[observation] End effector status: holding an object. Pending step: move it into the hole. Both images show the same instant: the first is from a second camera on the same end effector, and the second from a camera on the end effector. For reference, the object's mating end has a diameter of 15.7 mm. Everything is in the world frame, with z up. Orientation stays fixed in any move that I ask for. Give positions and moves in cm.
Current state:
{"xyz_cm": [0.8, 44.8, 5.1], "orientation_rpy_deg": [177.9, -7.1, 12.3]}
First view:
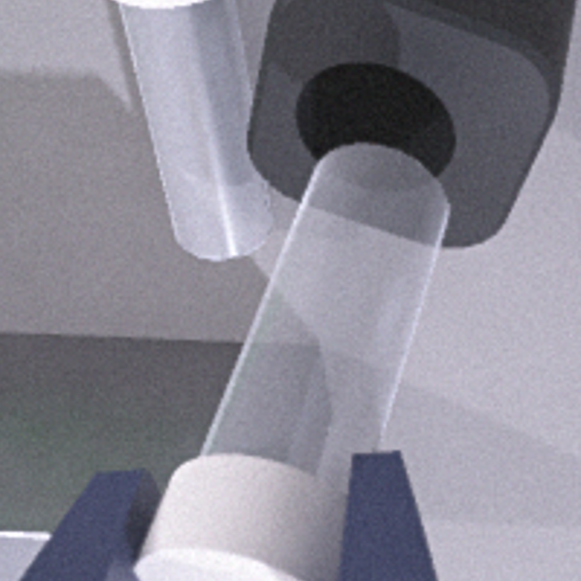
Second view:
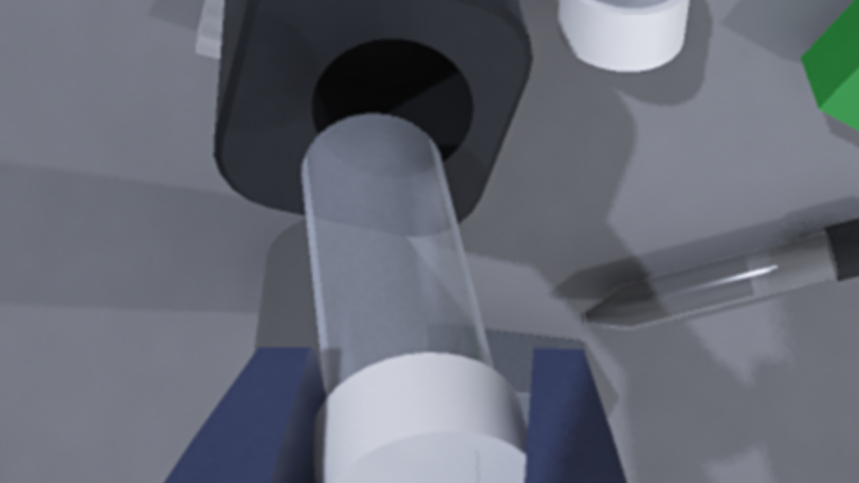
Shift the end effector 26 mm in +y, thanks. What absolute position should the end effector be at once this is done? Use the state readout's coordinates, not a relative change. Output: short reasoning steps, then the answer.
Now at [0.8, 44.8, 5.1]
Move by [0.0, 2.6, 0.0]
x: 0.8 + 0.0 = 0.8
y: 44.8 + 2.6 = 47.4
z: 5.1 + 0.0 = 5.1
So: [0.8, 47.4, 5.1]
